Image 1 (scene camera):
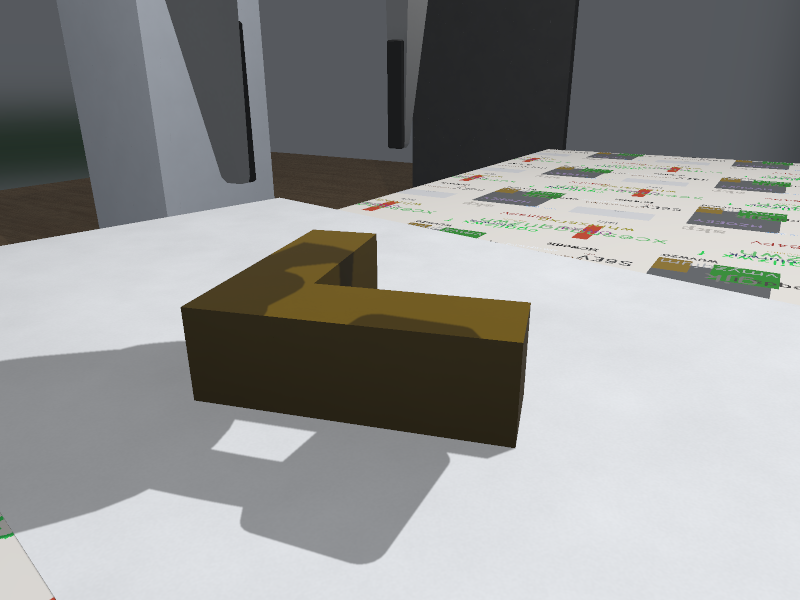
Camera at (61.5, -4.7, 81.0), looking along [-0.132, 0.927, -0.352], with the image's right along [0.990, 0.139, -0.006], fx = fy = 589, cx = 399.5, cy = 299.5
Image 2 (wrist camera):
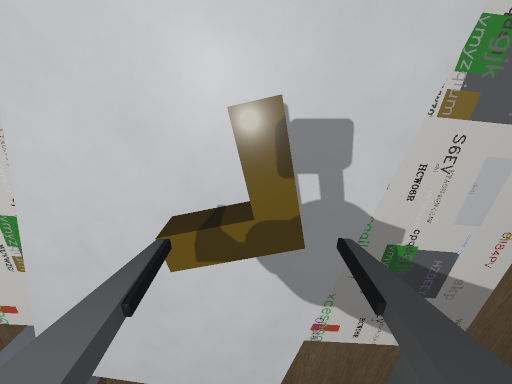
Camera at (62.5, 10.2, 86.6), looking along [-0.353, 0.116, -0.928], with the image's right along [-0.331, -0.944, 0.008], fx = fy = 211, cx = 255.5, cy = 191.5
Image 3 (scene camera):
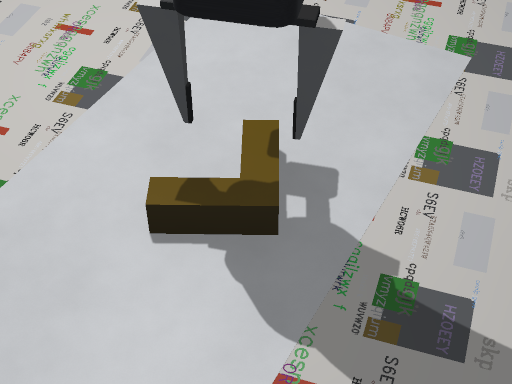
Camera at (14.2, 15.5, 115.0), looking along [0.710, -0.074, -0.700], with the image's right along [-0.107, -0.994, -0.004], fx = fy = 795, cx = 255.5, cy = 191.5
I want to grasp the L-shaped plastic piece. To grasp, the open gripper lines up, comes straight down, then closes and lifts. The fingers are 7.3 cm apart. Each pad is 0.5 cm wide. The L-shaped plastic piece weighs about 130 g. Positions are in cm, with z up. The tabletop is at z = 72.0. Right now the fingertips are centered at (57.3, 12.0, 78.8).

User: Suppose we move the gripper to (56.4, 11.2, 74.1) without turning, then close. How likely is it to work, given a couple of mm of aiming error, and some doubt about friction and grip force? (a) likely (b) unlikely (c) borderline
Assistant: a

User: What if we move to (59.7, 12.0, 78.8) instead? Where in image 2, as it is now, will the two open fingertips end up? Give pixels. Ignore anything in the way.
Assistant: (143, 195) and (325, 195)

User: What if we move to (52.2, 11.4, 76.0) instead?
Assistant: (232, 276) and (345, 275)

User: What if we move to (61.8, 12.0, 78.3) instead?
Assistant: (120, 142) and (309, 142)

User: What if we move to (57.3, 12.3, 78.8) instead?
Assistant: (166, 244) and (331, 244)

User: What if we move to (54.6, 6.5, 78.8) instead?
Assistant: (307, 255) and (466, 255)

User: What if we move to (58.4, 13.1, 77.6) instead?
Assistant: (147, 215) and (299, 215)

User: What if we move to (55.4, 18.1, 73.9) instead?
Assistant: (133, 246) and (234, 245)

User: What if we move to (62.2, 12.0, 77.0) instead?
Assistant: (133, 129) and (299, 129)
